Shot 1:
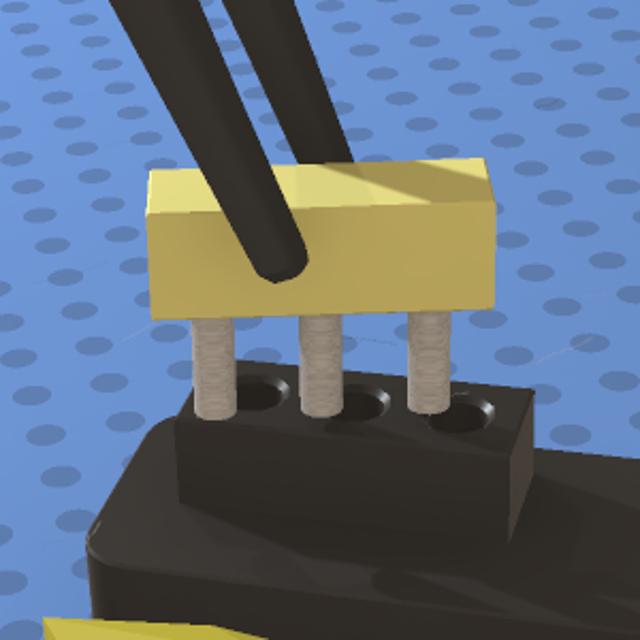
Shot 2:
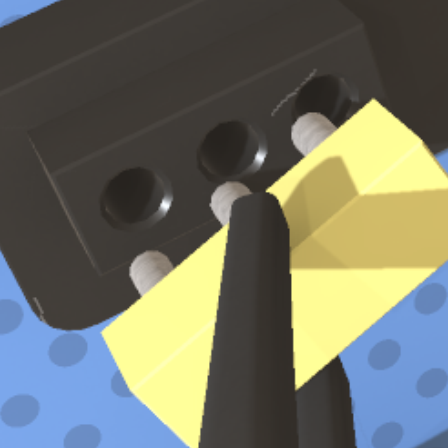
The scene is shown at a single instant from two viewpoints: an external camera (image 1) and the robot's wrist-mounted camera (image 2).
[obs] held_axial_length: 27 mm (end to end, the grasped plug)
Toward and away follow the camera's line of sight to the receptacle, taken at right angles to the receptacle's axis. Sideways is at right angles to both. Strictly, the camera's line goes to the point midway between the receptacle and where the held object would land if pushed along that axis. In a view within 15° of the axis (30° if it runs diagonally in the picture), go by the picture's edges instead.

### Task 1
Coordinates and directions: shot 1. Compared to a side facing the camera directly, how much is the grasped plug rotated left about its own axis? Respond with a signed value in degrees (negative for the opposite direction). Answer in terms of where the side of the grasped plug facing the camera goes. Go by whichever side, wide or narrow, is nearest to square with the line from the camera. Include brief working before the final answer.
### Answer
Across its leading end, its midline runs from (196,411) to (447,404)
Square to the camera, that would run from (196,410) to (447,405)
So it's rolled about 1° right
=> -1

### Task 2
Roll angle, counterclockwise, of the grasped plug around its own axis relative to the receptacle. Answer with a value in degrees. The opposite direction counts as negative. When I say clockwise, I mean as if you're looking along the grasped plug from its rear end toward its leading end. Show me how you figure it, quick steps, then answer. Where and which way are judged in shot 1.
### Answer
Across its leading end, its midline runs from (196,411) to (447,404)
Matched to the receptacle, that would run from (202,395) to (445,420)
So it's rolled about 16° counterclockwise
=> 16

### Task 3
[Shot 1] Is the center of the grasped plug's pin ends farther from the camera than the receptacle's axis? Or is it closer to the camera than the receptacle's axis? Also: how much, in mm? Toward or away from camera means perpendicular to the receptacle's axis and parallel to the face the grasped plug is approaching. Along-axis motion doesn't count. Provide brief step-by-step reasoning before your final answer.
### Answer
Shot 1: leading end at (321,407), receptacle at (353,402)
Shot 2: leading end at (230,200), receptacle at (232,151)
Let g be the gap along the axis, d the offset away from shot 1's camera, and s the offset to the right in shot 1
s ≈ -3.7 mm
In shot 1 it looks -0.5 mm out along the axis: 0.86 g + 0.51 d = -0.5
In shot 2 it looks 4.3 mm out along the axis: 0.53 g - 0.85 d - 0.01 s = 4.3
Solving: g = 1.7 mm, d = -3.9 mm
=> 3.9 mm closer

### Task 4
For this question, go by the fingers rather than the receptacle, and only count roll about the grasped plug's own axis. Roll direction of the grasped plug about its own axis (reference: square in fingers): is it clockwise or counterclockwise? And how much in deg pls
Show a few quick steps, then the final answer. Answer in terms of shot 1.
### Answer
Across its leading end, its midline runs from (196,411) to (447,404)
Square in the fingers, that would run from (202,395) to (445,420)
So it's rolled about 16° counterclockwise
=> 16° counterclockwise

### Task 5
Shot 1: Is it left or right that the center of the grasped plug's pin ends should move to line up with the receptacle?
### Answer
Right

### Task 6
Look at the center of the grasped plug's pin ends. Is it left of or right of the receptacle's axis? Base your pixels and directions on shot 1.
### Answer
Left

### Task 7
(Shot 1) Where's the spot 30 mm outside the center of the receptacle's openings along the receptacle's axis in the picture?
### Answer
(347,165)

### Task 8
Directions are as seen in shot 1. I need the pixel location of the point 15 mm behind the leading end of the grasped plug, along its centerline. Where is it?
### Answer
(319,287)

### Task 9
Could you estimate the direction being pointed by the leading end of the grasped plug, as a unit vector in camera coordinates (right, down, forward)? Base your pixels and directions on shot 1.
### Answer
[0.06, 0.88, 0.47]

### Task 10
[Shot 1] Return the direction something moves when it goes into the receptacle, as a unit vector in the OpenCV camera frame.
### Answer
[0.08, 0.84, 0.53]

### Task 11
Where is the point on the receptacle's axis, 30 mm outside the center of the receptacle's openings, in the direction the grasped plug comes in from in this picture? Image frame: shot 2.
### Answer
(334,280)

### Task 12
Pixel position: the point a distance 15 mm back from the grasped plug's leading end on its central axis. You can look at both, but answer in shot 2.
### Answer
(273,255)

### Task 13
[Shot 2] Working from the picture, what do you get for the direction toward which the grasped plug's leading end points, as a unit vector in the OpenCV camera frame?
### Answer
[-0.35, -0.38, 0.86]

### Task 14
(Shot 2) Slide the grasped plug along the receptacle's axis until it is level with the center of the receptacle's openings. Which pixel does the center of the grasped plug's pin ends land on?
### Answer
(225,193)

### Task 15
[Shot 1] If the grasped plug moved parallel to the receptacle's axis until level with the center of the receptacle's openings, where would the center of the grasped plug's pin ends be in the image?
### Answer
(322,421)

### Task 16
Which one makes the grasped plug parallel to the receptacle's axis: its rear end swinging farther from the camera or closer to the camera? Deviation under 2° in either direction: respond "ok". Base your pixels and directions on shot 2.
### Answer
Farther

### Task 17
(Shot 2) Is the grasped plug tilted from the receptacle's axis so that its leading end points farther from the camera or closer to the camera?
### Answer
Farther
